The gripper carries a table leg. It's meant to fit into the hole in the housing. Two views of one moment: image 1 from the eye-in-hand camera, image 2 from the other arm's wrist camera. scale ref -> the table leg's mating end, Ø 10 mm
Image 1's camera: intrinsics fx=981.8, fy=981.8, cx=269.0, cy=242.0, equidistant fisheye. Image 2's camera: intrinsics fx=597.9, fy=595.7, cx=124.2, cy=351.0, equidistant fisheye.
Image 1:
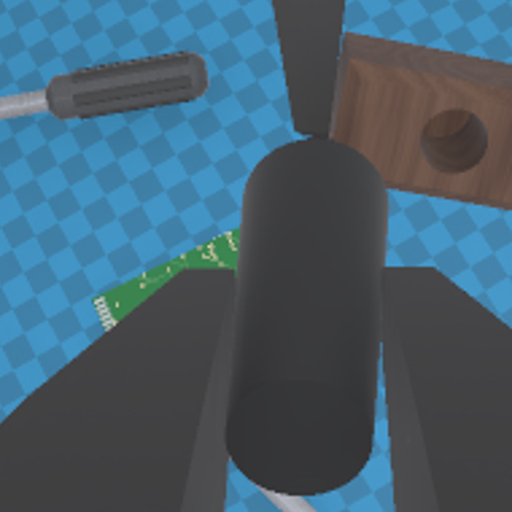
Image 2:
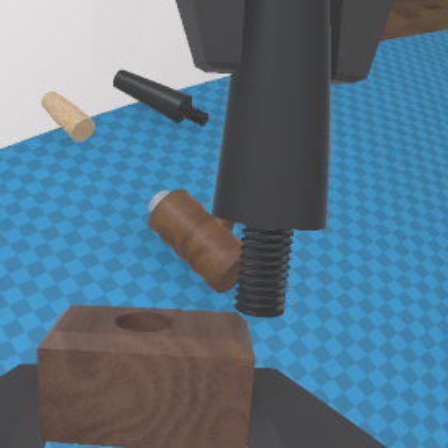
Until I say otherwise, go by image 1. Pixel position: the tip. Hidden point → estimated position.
[318, 163]
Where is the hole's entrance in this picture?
[454, 141]
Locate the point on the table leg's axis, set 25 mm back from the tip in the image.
[313, 229]
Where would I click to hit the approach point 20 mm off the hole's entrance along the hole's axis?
[473, 190]
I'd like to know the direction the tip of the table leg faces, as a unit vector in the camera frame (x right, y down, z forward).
[0.07, -0.44, 0.90]
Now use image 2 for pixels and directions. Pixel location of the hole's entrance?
[144, 321]
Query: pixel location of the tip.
[258, 310]
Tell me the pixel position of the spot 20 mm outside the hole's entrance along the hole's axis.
[147, 211]
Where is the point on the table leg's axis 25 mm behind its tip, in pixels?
[272, 179]
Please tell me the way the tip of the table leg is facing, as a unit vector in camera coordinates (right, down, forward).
[-0.05, 0.93, 0.36]
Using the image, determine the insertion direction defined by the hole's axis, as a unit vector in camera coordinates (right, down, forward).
[-0.01, 0.93, 0.36]
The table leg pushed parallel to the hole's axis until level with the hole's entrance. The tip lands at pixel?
[258, 315]
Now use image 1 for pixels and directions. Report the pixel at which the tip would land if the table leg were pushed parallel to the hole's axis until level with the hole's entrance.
[318, 161]
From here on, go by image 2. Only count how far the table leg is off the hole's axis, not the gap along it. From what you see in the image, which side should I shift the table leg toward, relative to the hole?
The left
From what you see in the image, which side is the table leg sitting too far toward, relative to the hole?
The right
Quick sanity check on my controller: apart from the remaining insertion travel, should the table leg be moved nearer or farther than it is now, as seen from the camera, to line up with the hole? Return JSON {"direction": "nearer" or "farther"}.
{"direction": "nearer"}
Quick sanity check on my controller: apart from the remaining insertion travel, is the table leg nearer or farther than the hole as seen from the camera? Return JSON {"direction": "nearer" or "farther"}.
{"direction": "farther"}
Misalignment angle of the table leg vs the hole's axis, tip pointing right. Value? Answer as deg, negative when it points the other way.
-2
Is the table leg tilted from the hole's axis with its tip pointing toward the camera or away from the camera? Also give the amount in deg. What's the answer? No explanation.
0 degrees
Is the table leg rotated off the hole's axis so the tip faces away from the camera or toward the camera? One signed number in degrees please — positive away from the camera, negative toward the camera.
0
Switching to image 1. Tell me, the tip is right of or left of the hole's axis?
Left
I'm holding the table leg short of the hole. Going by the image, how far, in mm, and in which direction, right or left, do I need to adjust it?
22.3 mm, right
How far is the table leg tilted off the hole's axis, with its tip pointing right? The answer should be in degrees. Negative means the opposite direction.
2
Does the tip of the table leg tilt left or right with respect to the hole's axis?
Right
